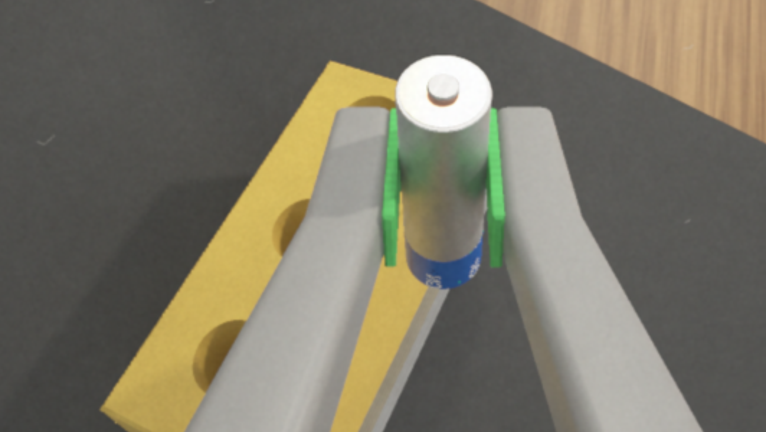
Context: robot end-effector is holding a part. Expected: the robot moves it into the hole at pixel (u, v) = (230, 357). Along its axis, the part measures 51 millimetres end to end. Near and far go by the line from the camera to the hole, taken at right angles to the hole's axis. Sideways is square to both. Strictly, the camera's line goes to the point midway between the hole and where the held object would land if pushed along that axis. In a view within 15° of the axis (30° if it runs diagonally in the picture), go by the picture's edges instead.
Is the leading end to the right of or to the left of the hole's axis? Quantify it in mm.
43.1 mm right
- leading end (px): (443, 254)
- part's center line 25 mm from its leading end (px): (443, 182)
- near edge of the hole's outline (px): (244, 391)
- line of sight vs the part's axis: 27.8°
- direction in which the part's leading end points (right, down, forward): [0.00, 0.68, 0.73]
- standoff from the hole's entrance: 6.9 mm
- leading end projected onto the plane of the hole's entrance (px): (448, 270)
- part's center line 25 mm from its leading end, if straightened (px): (423, 186)
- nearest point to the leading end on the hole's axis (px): (218, 343)
